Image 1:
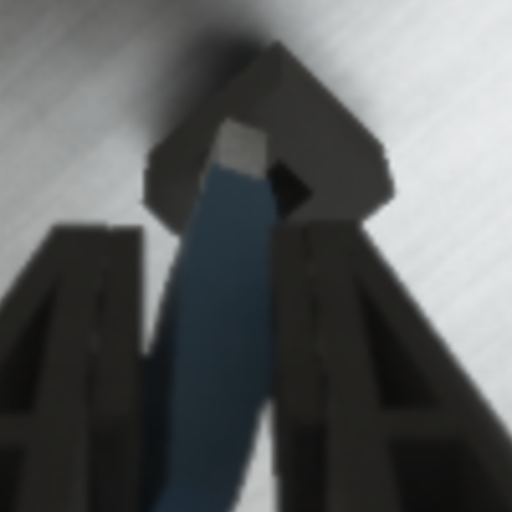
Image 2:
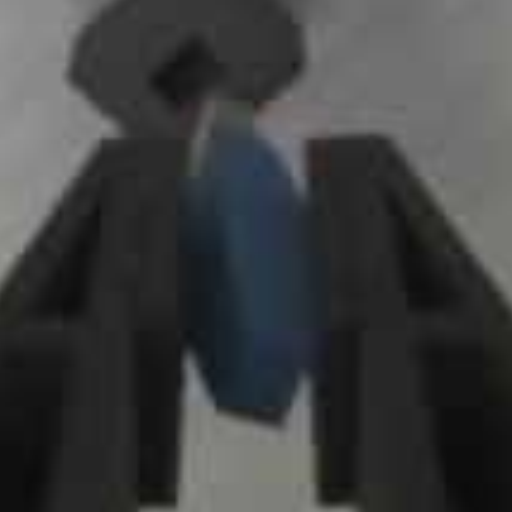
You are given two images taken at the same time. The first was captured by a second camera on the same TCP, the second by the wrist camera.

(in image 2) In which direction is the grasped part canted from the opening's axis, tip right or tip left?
Left

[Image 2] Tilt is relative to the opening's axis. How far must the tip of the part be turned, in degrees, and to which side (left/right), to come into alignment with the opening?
4.5 degrees, right

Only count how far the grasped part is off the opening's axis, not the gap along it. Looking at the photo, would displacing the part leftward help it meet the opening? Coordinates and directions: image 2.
Yes

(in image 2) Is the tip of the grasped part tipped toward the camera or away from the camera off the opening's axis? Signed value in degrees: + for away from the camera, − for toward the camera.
5.8

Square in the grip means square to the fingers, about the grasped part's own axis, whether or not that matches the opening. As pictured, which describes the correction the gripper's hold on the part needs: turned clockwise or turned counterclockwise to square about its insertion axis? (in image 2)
It needs to be turned counterclockwise.

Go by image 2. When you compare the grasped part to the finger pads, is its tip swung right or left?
Left

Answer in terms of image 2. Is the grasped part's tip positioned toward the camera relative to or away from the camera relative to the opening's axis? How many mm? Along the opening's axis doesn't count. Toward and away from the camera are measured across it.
4.3 mm away

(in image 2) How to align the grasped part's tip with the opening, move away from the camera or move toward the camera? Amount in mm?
4.3 mm toward

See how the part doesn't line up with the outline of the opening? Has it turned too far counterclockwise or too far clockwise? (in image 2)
counterclockwise

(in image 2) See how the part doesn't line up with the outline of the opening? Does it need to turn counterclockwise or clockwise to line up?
clockwise
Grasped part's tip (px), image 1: [234, 151]
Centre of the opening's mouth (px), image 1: [269, 200]
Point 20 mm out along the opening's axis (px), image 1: [282, 343]
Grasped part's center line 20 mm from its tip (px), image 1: [214, 313]
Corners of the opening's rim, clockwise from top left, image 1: [224, 206], [279, 159], [315, 194], [260, 240]
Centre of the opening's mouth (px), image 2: [186, 75]
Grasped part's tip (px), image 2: [220, 126]
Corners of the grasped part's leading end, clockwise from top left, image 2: [210, 91], [250, 103], [229, 160], [189, 149]
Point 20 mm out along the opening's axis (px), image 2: [175, 202]
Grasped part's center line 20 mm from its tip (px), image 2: [239, 237]
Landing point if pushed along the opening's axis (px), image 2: [220, 123]
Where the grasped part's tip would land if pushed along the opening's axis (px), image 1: [234, 148]

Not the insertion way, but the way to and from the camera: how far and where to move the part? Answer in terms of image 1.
4.7 mm farther from the camera

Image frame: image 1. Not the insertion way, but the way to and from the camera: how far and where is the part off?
4.7 mm too close to the camera

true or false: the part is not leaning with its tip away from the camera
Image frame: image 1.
true
